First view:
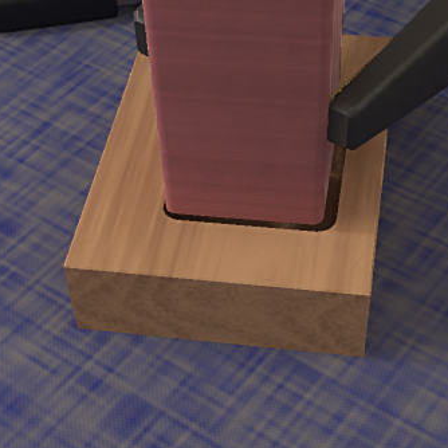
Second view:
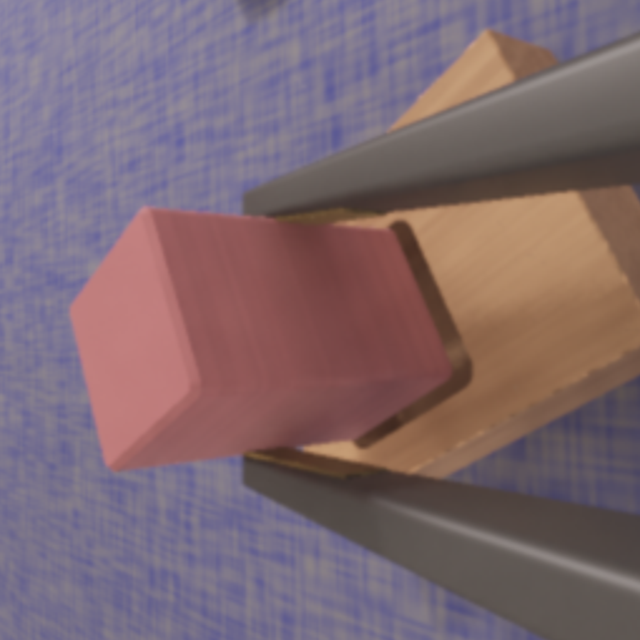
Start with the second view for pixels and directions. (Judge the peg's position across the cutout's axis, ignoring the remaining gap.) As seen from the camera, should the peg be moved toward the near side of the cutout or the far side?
near

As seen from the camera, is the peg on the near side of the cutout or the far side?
far

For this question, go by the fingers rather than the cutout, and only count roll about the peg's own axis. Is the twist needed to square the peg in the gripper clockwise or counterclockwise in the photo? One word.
clockwise

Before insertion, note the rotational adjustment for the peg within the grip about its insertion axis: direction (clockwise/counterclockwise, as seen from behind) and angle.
Clockwise, 30°

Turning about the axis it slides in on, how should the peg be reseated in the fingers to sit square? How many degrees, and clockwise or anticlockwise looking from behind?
30 degrees clockwise
